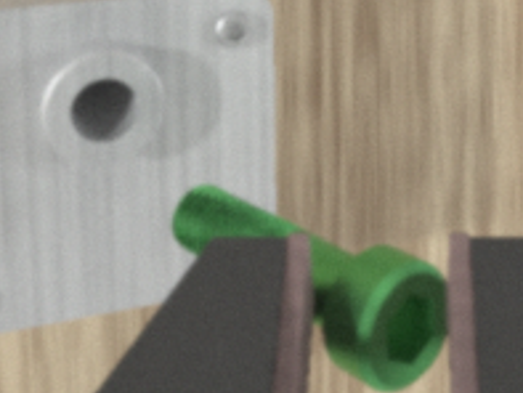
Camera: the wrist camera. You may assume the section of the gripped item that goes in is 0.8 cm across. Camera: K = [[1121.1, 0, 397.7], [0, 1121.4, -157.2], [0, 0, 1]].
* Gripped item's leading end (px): x=198, y=216
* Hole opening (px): x=104, y=110
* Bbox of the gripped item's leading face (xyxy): [170, 183, 225, 248]
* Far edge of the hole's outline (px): x=115, y=139
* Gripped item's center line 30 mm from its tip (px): x=364, y=304
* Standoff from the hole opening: 12 mm
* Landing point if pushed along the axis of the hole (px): x=180, y=175
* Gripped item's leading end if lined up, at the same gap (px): x=116, y=147
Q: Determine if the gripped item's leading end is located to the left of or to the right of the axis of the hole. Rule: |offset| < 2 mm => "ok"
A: Right
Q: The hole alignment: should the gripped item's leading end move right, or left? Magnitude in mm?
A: Left, 6 mm
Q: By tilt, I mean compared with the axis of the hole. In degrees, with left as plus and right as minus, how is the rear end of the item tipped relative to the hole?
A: -22°
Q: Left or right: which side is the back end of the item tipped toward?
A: Right
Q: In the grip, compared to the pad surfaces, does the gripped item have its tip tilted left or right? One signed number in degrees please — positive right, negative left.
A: -43
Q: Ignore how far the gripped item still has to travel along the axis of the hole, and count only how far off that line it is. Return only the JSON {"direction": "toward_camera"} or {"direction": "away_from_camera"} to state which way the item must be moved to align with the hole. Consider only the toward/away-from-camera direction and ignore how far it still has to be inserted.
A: {"direction": "toward_camera"}
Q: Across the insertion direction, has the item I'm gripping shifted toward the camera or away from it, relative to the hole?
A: It has shifted away from the camera.
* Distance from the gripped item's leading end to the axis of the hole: 14 mm
